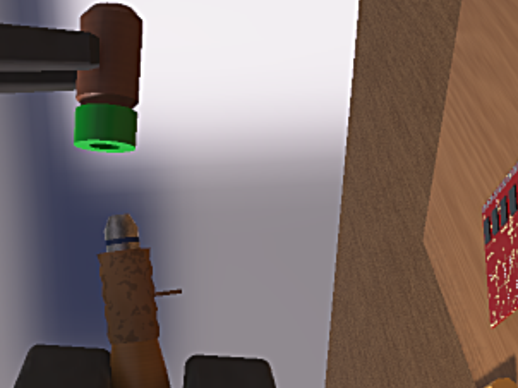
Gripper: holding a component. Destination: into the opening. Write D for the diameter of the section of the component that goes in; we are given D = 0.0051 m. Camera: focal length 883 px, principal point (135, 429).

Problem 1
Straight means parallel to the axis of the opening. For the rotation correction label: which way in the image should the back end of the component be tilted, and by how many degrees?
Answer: Left, 10.6°
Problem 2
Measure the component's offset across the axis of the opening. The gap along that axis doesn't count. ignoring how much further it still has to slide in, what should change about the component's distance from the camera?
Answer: make it farther
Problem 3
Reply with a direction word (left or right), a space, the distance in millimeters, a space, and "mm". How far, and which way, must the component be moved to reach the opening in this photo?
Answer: left 3 mm
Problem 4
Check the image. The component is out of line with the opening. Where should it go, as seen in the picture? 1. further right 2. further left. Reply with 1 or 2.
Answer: 2
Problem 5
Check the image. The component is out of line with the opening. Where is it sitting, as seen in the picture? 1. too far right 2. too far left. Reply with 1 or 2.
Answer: 1
